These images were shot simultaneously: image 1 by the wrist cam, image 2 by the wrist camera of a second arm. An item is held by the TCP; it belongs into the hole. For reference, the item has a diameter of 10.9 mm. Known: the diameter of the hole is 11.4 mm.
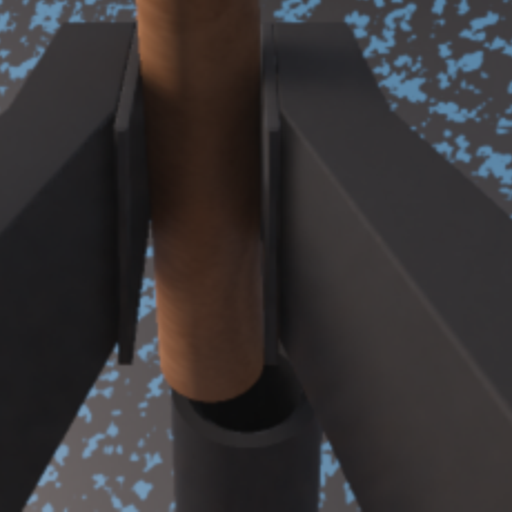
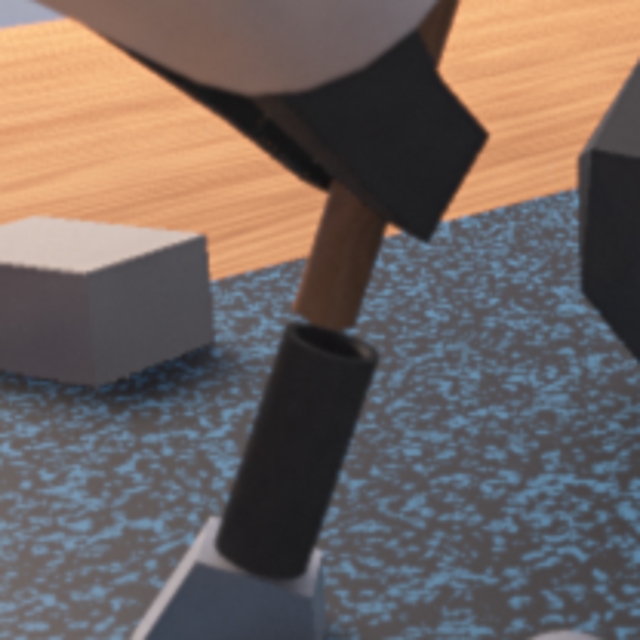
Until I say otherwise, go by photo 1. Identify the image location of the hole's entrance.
(247, 382)

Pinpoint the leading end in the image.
(212, 358)

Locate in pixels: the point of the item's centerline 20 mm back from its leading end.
(206, 223)

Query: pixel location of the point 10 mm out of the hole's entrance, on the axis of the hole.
(247, 317)

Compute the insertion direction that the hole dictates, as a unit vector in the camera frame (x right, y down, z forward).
[0.00, 0.83, 0.56]

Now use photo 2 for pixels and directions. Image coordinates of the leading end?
(323, 317)

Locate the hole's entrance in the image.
(332, 342)

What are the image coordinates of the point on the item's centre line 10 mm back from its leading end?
(341, 260)

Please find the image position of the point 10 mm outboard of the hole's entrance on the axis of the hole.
(351, 285)

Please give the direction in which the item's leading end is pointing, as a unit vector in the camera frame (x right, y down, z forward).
[-0.31, 0.94, 0.12]

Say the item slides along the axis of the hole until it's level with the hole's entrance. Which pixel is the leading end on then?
(318, 332)

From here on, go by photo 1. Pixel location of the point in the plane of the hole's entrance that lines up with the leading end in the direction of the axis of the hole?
(212, 376)

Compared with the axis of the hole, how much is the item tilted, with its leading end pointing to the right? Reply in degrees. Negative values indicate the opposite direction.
0.9

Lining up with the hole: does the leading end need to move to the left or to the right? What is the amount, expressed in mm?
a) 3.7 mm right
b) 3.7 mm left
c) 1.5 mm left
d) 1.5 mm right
a

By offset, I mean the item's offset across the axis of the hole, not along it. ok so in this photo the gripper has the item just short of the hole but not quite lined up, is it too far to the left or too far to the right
too far to the left

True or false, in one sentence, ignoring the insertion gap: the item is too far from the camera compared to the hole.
True, it is too far from the camera.

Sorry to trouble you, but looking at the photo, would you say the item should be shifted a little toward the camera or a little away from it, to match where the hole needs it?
toward

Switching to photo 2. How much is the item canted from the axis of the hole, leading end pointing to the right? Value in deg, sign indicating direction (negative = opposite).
0.7

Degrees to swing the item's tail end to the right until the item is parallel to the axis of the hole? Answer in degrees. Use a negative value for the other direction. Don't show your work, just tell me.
0.7
